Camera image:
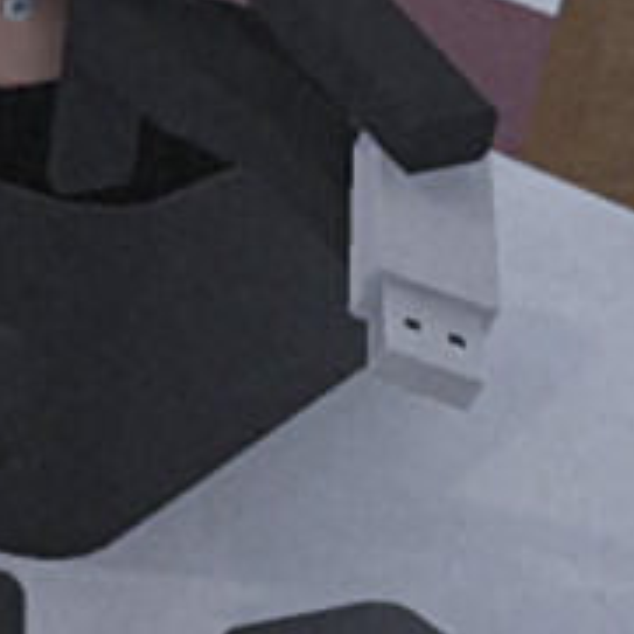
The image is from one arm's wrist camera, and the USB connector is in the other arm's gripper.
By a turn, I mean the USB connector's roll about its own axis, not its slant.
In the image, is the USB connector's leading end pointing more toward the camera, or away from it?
toward
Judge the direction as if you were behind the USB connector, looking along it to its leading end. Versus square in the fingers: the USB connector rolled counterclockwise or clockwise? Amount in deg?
counterclockwise, 12°
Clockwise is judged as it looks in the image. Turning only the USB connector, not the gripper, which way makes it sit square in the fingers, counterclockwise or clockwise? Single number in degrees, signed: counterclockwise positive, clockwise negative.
12
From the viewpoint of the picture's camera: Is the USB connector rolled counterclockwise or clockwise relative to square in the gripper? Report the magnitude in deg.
clockwise, 12°
